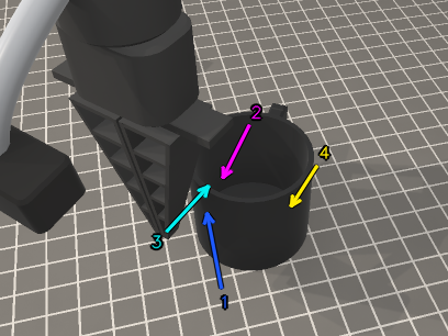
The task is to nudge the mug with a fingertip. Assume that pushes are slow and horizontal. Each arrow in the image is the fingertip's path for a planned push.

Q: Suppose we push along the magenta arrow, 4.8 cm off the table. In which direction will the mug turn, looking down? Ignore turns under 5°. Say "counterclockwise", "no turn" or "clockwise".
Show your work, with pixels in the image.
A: The push goes from (249, 125) to (223, 177).
In the image, it goes mostly down.
The center of mass is at (253, 191). Projected to the push's height, it's at (253, 175).
The push's line passes left of the center of mass.
Pushing down, left of the center of mass, turns it counterclockwise.
Answer: counterclockwise
